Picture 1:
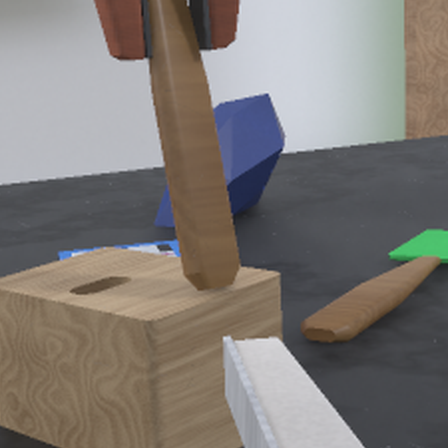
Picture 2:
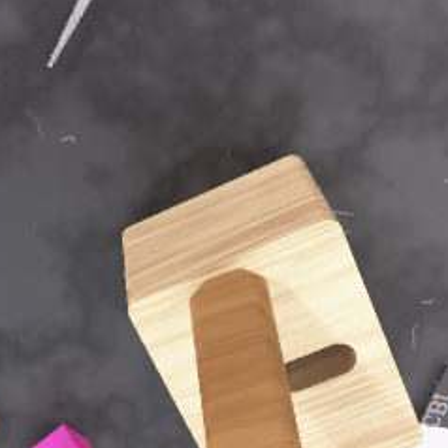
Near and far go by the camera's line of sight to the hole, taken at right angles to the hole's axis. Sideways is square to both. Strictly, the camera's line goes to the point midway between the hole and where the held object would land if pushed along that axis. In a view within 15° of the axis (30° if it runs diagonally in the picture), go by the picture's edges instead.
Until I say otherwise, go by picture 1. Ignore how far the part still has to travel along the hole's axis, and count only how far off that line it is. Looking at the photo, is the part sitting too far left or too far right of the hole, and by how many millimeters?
Too far right, 26.0 mm
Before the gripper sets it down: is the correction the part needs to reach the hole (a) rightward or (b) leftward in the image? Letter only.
b
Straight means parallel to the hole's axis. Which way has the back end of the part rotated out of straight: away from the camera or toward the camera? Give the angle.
Away from the camera, 15°
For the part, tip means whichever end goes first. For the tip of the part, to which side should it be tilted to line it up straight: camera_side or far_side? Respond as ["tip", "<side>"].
["tip", "far_side"]
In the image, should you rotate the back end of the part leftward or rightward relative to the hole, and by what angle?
Rightward, 6°
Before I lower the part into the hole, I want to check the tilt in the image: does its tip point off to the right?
Yes
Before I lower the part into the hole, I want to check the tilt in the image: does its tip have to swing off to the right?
No
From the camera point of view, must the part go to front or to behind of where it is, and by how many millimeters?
To behind, 13.2 mm
